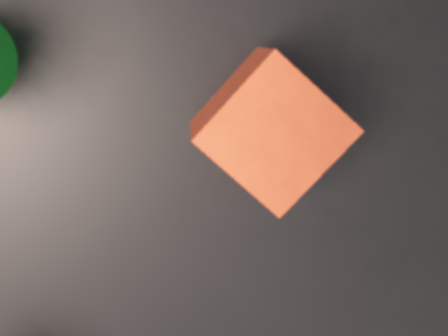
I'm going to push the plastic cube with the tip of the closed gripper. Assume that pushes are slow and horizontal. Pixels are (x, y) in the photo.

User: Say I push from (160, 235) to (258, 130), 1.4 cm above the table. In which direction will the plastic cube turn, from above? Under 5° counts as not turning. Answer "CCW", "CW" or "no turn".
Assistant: no turn
